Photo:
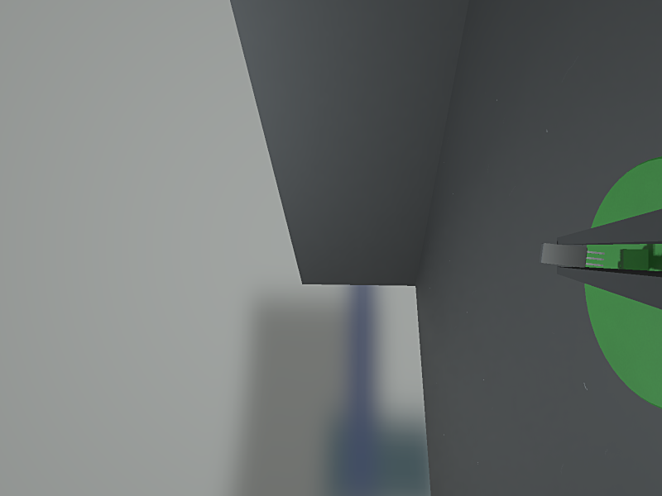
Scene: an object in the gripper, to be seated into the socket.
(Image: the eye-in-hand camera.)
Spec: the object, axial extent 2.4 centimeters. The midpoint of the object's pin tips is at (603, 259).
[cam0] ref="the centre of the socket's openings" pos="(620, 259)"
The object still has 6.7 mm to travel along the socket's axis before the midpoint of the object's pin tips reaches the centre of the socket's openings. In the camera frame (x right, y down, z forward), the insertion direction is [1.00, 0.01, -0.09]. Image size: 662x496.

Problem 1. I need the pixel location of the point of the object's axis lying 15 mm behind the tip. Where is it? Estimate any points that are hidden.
(564, 255)
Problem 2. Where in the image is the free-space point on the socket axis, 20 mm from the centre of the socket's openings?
(570, 259)
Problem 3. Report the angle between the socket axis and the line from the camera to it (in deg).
59.5°
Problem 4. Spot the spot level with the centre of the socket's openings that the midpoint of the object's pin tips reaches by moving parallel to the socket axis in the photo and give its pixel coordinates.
(620, 259)
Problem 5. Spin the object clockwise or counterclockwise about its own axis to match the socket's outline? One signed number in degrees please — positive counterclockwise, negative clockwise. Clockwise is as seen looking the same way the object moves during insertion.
0.6
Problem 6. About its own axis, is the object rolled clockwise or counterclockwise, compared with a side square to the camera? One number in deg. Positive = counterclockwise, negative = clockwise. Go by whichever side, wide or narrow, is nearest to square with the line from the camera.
1.8
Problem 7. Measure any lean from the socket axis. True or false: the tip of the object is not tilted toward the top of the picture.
True
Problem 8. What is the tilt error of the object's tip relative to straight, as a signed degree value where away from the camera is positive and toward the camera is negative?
-8.1°
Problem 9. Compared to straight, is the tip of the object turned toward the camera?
Yes
